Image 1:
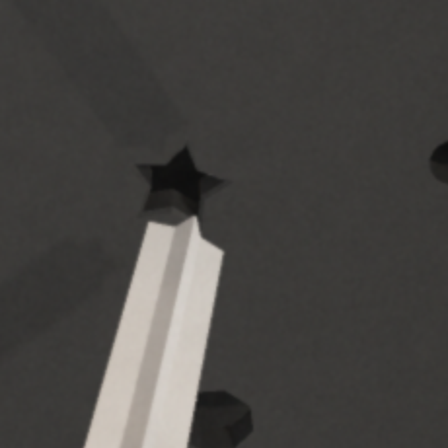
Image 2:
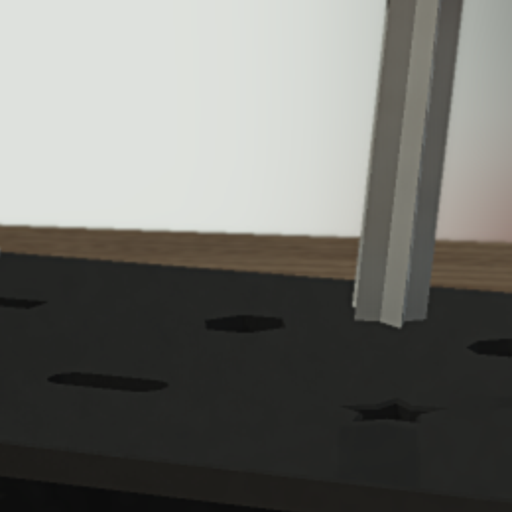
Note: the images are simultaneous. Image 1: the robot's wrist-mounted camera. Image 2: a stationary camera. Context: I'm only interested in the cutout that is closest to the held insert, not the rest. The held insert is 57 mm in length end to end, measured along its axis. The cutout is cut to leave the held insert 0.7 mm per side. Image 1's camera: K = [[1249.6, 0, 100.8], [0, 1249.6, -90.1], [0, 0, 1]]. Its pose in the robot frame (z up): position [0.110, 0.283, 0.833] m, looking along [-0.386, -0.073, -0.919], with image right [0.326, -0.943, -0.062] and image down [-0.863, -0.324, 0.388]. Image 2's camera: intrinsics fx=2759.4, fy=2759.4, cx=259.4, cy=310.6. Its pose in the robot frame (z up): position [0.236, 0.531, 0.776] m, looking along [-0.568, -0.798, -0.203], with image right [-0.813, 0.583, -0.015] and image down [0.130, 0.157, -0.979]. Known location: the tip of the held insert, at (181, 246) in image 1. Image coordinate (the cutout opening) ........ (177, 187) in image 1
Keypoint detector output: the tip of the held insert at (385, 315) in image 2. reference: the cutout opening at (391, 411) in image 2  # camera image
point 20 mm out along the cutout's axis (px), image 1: (176, 283)
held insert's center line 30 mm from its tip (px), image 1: (140, 418)
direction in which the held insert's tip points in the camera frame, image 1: [0.20, -0.37, 0.91]
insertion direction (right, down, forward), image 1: [0.06, -0.39, 0.92]
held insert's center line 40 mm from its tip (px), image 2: (419, 20)
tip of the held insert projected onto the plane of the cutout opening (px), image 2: (386, 410)
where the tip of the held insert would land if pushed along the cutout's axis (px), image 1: (181, 186)
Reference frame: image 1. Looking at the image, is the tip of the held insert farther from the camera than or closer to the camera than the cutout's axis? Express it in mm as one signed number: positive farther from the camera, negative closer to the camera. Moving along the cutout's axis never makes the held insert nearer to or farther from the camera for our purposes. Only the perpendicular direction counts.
-0.2
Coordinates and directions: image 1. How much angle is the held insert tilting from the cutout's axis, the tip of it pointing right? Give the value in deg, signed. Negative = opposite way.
8.2
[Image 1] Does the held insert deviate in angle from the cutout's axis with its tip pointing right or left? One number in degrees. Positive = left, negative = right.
-8.2
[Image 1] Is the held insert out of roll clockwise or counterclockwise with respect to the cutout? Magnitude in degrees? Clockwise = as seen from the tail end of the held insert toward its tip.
clockwise, 8.7°
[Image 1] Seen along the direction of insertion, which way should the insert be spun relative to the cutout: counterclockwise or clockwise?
It should be spun counterclockwise.
